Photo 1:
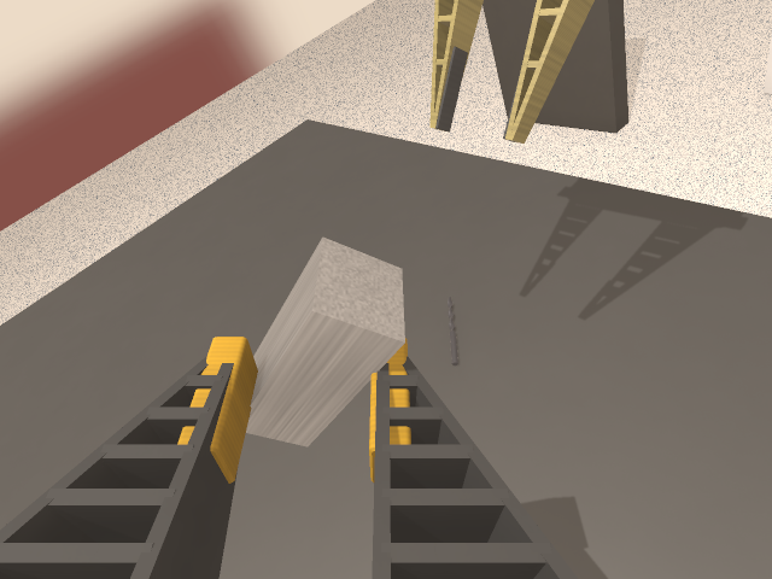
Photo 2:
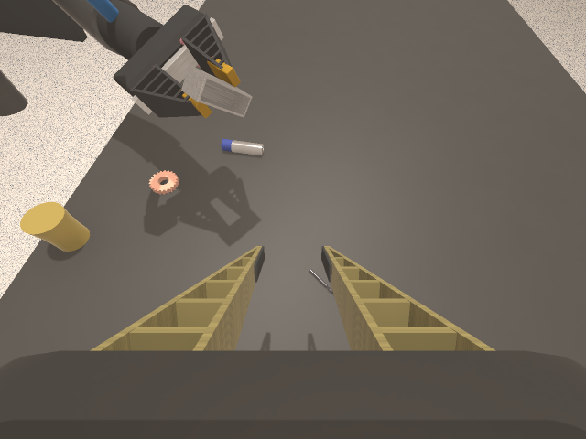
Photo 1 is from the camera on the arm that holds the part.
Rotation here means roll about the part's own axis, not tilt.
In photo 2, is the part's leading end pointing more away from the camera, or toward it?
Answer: Toward

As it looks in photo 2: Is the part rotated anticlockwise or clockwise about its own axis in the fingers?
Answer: Anticlockwise

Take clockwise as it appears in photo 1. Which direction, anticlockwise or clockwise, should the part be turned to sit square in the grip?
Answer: Anticlockwise

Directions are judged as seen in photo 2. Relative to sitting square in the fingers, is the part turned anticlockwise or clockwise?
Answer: Anticlockwise
